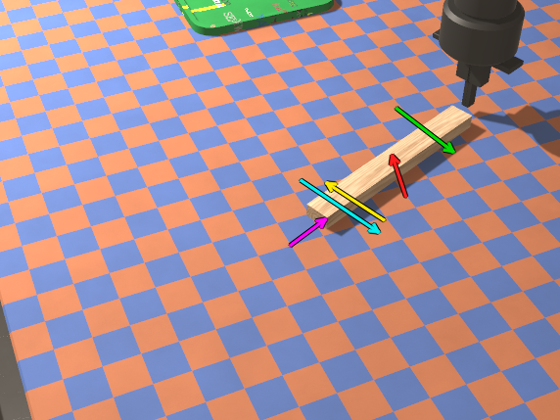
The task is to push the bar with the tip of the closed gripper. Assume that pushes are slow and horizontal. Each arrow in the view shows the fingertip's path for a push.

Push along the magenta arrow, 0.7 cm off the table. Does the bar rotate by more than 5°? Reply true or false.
false
